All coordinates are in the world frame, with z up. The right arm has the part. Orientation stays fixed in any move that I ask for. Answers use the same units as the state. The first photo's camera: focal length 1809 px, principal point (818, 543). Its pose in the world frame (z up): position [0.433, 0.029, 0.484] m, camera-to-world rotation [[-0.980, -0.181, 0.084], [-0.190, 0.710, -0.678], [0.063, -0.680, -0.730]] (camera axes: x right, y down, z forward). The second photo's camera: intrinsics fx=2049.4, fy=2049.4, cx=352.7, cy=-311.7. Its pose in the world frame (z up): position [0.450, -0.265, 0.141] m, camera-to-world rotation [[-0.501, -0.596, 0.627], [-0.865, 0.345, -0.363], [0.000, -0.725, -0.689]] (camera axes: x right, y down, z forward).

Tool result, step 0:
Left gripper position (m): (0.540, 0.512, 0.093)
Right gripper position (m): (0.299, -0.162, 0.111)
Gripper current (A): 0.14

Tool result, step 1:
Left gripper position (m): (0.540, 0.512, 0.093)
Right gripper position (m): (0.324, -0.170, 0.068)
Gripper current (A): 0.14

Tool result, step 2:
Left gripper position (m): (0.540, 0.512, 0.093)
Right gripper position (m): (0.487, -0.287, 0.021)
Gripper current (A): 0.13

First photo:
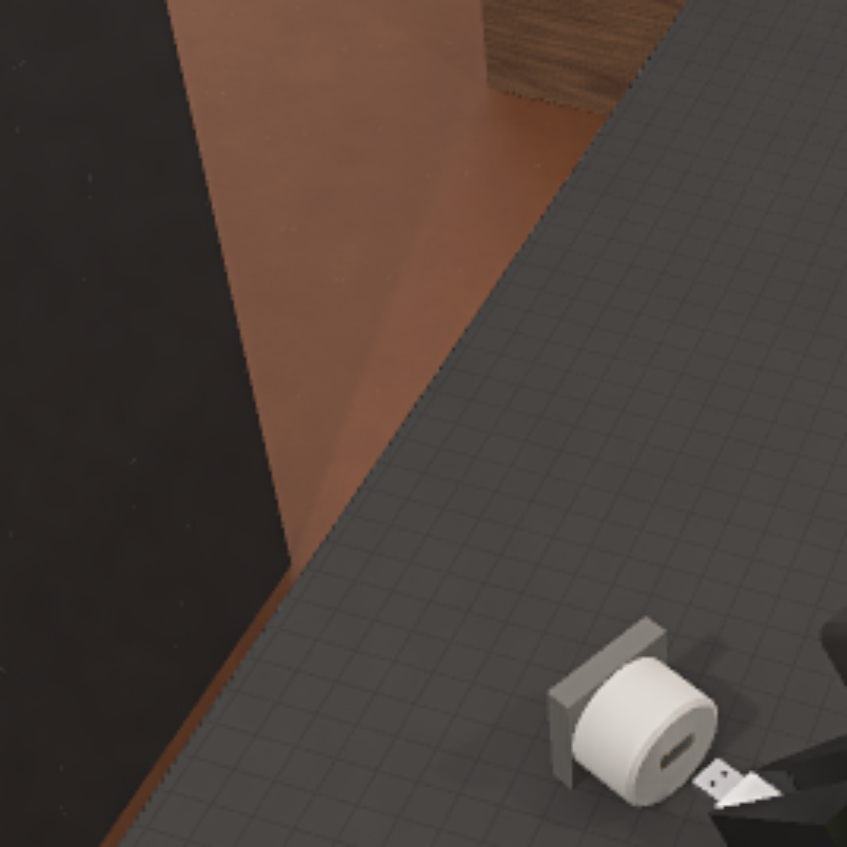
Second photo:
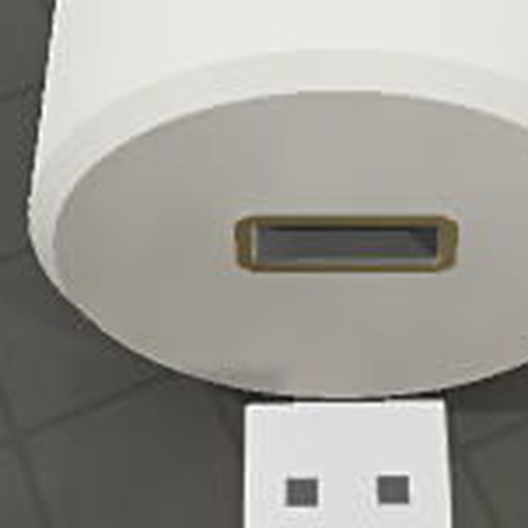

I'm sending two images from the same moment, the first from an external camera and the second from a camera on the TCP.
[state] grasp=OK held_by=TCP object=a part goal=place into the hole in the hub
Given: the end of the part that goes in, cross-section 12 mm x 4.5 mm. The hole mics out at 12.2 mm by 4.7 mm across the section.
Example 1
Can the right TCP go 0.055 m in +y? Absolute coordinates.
(0.487, -0.232, 0.021)

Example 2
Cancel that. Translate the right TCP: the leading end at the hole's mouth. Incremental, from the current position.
(0.010, -0.006, 0.000)

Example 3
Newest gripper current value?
0.13 A

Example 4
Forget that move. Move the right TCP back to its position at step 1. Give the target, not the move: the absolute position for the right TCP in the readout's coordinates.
(0.324, -0.170, 0.068)
